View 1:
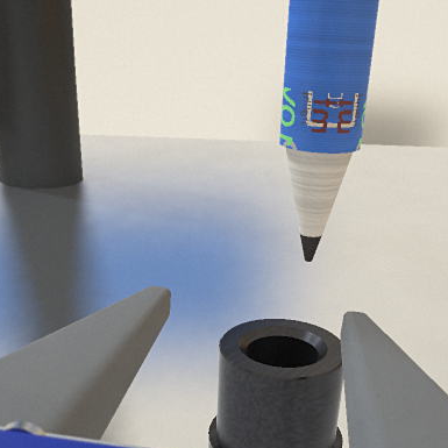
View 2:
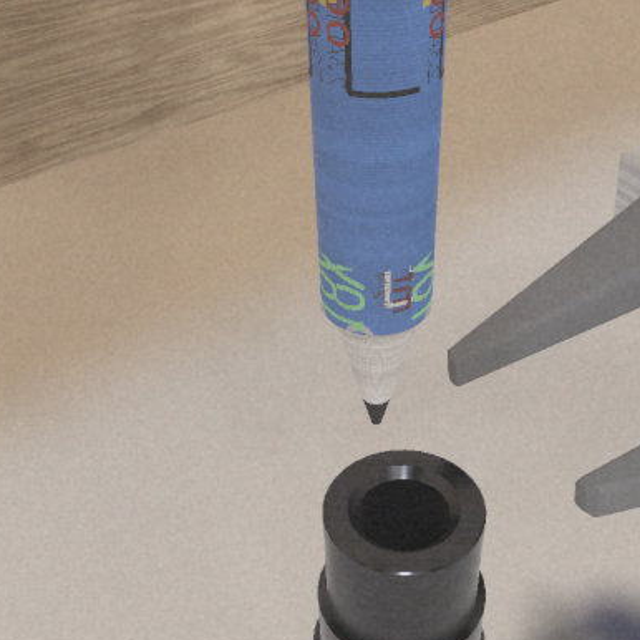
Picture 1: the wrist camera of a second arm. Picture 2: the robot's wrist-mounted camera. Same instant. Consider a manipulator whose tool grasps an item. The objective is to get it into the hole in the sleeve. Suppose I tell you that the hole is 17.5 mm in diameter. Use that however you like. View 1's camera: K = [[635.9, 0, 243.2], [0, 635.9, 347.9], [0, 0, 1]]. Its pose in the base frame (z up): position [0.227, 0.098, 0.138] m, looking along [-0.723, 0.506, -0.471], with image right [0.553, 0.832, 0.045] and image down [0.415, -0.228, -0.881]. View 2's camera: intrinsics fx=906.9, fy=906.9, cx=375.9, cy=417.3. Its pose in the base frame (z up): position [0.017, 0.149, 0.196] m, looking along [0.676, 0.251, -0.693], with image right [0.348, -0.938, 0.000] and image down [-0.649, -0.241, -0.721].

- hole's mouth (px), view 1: (282, 345)
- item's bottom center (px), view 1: (308, 260)
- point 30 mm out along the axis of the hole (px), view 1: (293, 223)
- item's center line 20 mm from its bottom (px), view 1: (317, 171)
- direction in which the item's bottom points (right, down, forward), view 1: [-0.04, 0.88, 0.47]
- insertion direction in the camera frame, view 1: [-0.04, 0.88, 0.47]
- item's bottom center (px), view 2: (376, 421)
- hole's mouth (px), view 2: (404, 507)
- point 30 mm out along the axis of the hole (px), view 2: (408, 387)
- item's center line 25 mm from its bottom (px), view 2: (376, 303)
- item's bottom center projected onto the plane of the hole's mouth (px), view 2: (376, 499)
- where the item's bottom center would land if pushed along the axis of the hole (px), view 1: (300, 340)
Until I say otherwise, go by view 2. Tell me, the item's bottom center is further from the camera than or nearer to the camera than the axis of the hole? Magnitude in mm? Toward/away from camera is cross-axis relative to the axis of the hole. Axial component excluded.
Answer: 1.6 mm further
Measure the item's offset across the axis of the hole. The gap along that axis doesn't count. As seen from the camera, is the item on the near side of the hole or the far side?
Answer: far
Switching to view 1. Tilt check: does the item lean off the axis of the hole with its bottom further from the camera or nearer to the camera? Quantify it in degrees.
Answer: 0°
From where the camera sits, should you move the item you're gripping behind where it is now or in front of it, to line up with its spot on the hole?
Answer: In front
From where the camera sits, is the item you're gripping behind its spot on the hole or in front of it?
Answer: Behind
